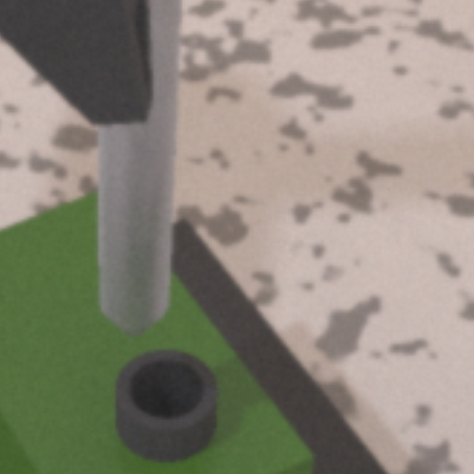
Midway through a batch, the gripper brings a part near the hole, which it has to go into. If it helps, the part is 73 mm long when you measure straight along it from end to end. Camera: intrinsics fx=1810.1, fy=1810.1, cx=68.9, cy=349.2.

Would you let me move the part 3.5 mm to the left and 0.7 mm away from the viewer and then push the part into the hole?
Not yet. That move goes the wrong way. Shift the part 3.5 mm to the right and 0.7 mm away from the viewer. Then slide it straight in.
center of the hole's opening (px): [166, 388]
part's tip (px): [133, 326]
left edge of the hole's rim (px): [128, 388]
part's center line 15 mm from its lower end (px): [135, 231]
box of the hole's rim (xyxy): [129, 359, 203, 418]
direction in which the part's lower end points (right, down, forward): [0.02, 0.61, 0.79]
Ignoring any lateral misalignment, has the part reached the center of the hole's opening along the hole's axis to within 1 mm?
no
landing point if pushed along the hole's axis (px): [134, 393]
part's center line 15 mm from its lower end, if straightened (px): [132, 227]
